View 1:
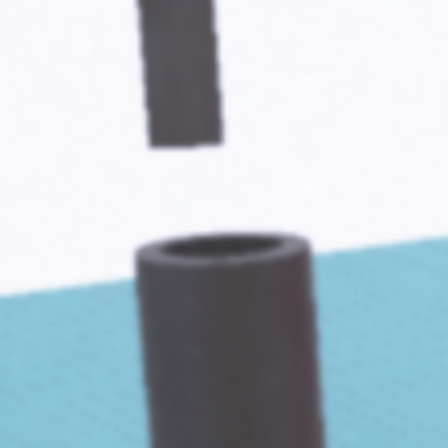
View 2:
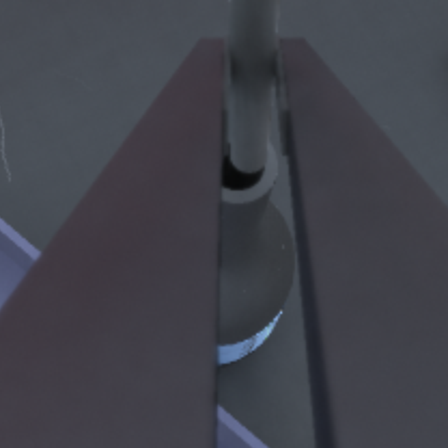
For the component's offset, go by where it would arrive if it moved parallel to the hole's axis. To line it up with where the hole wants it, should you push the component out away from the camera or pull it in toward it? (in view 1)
Push out
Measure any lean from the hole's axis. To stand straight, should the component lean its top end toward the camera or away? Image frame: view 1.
toward
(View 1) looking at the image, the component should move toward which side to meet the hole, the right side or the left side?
the right side
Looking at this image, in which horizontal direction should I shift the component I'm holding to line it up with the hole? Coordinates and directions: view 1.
To the right.
